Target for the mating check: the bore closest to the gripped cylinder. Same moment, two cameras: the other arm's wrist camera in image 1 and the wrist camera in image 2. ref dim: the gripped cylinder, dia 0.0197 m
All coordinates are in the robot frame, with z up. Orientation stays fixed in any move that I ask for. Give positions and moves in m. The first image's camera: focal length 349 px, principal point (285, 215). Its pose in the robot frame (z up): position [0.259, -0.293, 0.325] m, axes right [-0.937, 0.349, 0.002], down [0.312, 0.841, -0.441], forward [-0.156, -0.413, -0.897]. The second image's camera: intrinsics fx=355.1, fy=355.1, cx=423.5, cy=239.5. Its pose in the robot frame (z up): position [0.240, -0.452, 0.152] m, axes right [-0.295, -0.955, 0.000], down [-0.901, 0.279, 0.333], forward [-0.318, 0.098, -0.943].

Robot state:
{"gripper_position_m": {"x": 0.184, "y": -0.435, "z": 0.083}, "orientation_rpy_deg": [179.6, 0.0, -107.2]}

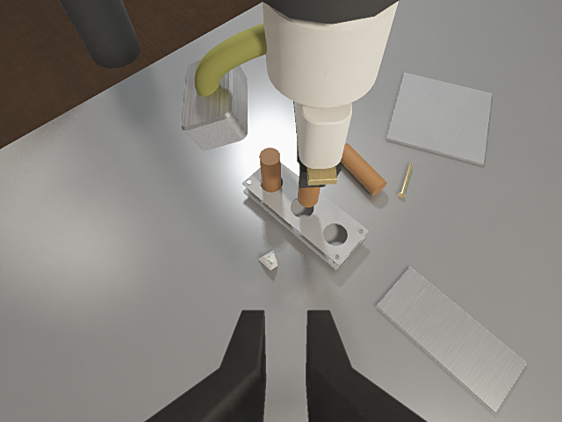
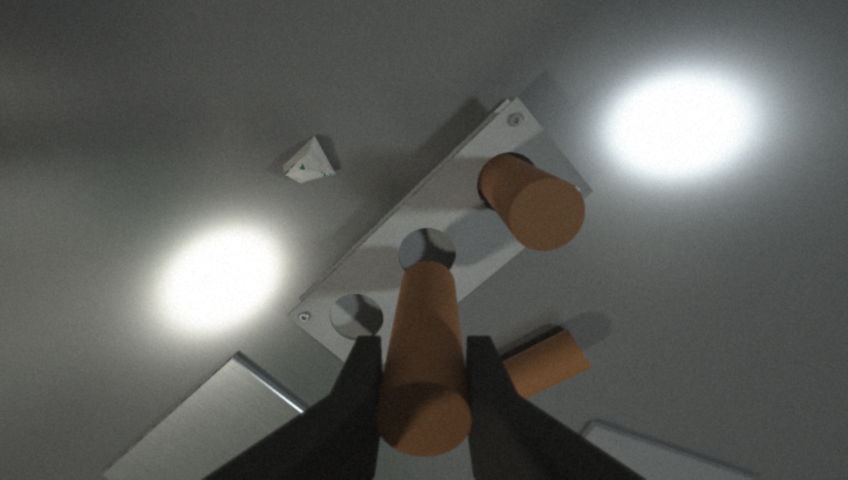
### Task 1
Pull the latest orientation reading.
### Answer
[179.6, 0.0, -107.2]
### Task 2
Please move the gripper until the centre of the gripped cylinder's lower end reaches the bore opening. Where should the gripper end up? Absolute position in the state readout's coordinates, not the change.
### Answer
{"x": 0.188, "y": -0.436, "z": 0.065}
